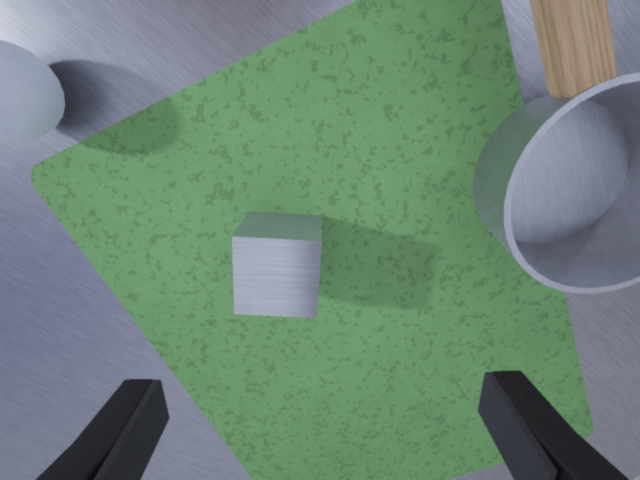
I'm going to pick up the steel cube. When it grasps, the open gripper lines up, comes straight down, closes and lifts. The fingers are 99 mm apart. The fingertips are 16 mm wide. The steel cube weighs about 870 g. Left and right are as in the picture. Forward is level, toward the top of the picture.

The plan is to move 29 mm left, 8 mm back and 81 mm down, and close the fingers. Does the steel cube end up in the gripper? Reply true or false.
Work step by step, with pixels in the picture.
Open fingertips: [175, 292] and [359, 288]
Their height above the table: 57 mm
Way in: clear.
Between the pads: nothing. They close 9 mm short of it.
Answer: false

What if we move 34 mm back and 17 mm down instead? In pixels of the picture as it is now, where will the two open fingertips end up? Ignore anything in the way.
[196, 430] and [447, 425]

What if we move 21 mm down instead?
[188, 354] and [455, 348]
